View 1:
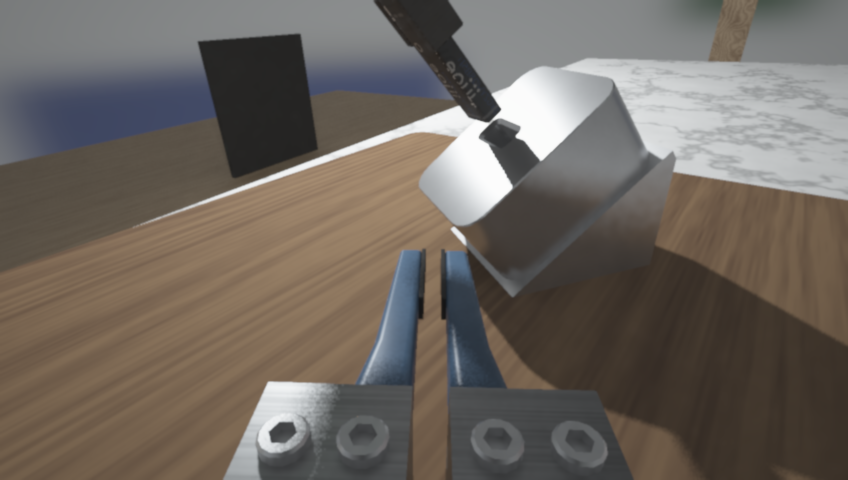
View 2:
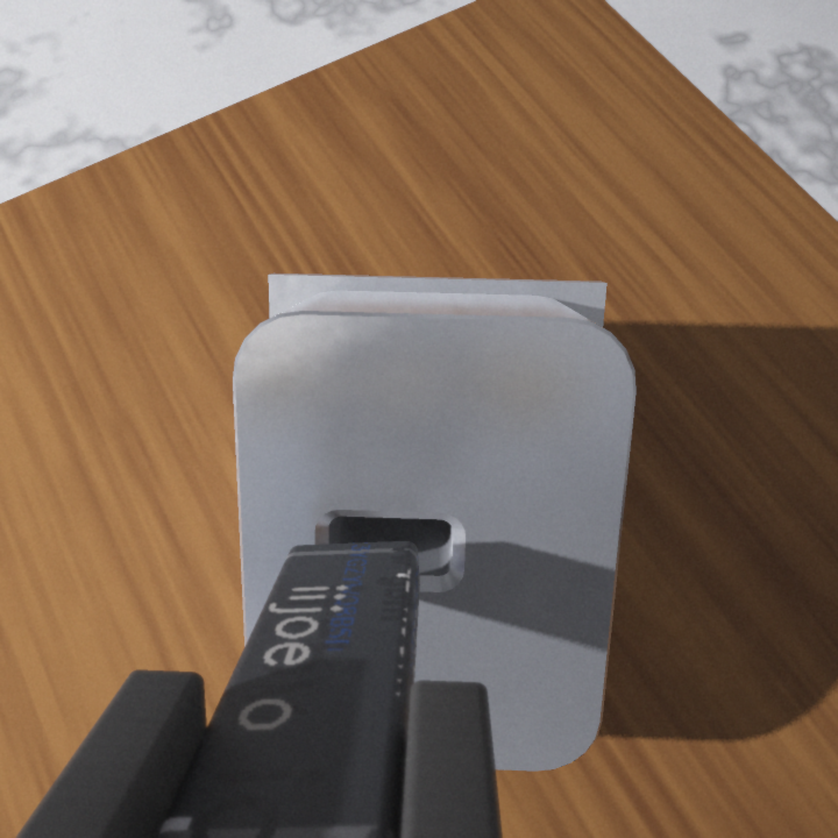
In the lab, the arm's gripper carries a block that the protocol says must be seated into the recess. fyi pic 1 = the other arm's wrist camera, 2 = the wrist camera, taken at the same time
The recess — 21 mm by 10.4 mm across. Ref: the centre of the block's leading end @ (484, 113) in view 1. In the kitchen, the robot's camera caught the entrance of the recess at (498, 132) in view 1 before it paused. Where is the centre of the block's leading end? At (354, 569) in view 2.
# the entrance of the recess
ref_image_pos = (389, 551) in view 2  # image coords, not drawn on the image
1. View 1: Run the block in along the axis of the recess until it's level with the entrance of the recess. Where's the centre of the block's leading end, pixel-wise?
(495, 128)
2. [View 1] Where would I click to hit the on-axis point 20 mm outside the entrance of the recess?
(473, 98)
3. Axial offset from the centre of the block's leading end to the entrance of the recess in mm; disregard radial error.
9.2 mm
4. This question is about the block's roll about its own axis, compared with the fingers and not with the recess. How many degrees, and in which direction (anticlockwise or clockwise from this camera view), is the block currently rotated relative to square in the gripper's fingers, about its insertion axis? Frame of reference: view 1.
4°, anticlockwise
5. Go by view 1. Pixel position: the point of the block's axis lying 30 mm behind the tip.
(444, 59)
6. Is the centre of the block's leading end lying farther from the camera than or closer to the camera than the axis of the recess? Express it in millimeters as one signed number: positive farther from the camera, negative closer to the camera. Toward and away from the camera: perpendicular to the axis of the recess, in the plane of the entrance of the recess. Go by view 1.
+4.9
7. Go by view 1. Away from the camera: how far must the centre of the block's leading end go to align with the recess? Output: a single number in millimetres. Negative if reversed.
-4.9
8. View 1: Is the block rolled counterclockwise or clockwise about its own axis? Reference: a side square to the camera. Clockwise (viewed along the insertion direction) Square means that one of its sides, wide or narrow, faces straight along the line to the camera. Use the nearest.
Counterclockwise
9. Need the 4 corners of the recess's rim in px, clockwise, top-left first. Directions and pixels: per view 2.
(326, 520), (454, 524), (451, 581), (327, 577)
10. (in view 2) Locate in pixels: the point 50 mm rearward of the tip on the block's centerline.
(287, 836)
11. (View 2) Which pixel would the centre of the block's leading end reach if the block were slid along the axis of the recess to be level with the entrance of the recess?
(361, 544)
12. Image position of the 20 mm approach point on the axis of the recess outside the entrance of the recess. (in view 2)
(380, 613)
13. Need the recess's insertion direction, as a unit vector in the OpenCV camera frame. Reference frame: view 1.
[0.61, 0.58, 0.54]
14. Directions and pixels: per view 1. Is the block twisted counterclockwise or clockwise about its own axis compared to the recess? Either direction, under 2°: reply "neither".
Counterclockwise
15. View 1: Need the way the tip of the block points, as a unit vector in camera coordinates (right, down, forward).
[0.61, 0.58, 0.54]
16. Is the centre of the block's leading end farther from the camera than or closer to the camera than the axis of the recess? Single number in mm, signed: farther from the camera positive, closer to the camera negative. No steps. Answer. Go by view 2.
-0.3
